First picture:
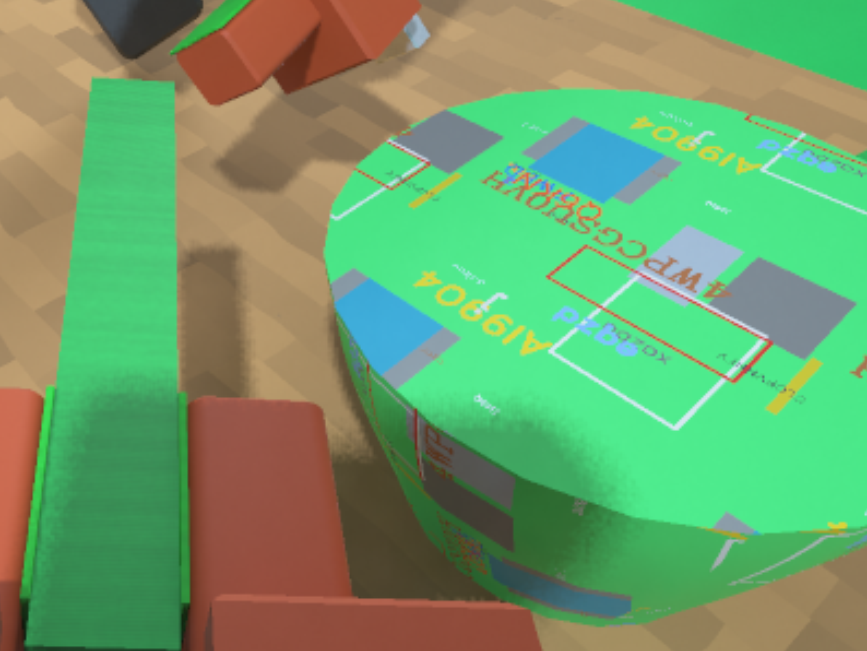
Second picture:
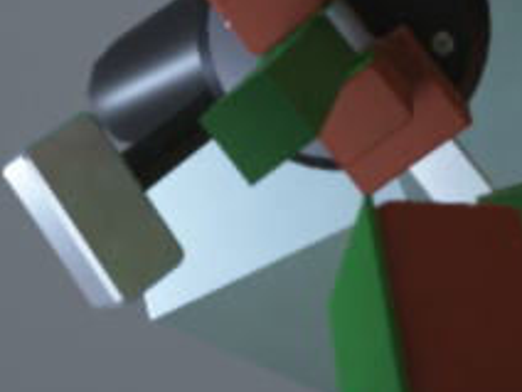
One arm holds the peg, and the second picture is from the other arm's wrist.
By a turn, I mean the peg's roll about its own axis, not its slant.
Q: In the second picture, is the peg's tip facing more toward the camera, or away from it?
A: toward
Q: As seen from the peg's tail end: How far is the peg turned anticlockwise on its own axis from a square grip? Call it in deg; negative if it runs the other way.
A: 0
